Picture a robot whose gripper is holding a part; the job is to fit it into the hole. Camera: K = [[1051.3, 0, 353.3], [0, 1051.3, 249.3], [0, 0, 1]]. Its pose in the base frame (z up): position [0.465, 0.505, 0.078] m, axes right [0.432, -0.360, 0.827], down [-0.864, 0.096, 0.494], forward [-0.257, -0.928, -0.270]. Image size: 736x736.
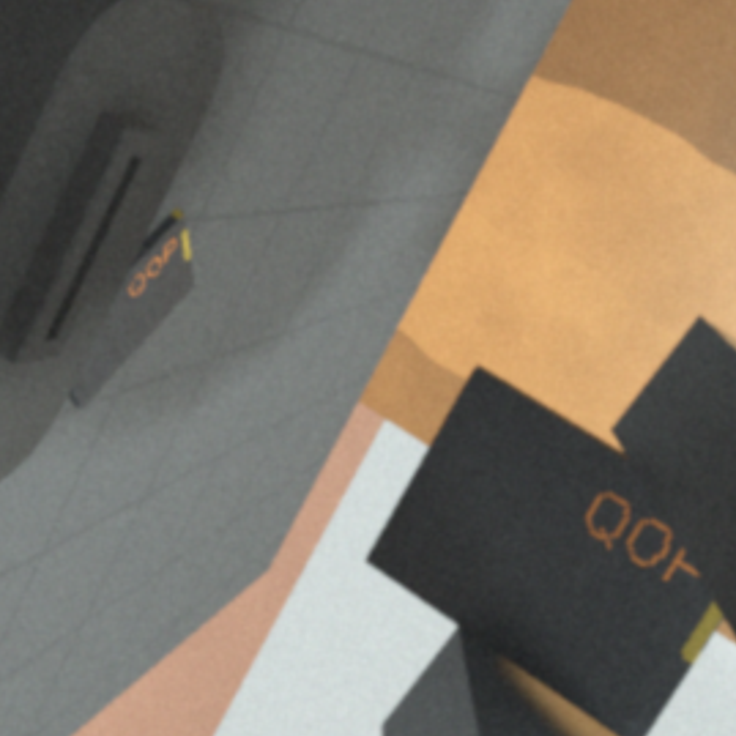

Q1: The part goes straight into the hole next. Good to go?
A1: Yes. It's lined up and straight, so slide it straight in.

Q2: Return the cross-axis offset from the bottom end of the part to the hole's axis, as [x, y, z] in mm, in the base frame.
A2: [0.0, -0.1, 0.0]

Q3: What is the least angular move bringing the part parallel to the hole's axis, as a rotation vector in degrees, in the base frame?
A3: [0, 0, 0]
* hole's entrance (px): [92, 250]
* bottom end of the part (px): [420, 463]
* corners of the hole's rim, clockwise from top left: [132, 156], [143, 157], [55, 339], [43, 341]
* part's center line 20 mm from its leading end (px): [591, 574]
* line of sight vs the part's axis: 83°
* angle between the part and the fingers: 66°
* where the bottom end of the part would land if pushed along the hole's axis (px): [92, 250]
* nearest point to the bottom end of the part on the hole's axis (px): [420, 463]
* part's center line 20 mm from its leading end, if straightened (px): [591, 574]
